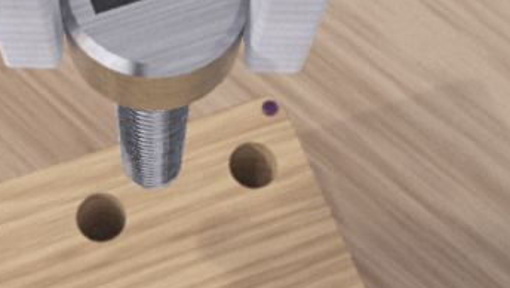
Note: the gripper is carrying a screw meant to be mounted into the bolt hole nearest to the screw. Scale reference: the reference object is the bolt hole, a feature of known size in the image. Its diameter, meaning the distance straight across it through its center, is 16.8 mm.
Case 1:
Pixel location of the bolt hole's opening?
(101, 217)
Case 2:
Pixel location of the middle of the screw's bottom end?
(151, 160)
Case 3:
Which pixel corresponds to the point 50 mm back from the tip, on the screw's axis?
(152, 84)
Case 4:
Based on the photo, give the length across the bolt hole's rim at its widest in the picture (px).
51 px
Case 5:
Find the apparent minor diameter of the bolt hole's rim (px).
49 px
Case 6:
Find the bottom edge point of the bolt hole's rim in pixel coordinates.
(100, 242)
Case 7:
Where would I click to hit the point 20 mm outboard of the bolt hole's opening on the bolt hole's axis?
(99, 201)
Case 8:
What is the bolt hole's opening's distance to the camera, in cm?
28.4 cm
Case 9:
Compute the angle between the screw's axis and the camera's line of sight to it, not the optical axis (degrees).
18 degrees
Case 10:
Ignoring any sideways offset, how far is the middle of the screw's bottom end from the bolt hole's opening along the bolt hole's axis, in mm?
Can't tell exactly when looking along the axis: roughly 51 to 81 mm. A look from the side would help.
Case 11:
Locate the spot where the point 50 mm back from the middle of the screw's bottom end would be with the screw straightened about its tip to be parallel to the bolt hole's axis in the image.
(158, 84)
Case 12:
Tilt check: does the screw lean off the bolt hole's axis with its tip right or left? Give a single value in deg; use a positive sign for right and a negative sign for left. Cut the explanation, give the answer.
1
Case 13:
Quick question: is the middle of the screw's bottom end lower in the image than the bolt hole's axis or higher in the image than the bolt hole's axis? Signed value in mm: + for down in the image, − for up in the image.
2.4
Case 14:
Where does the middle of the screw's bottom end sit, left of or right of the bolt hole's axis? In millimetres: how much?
right, 14.8 mm
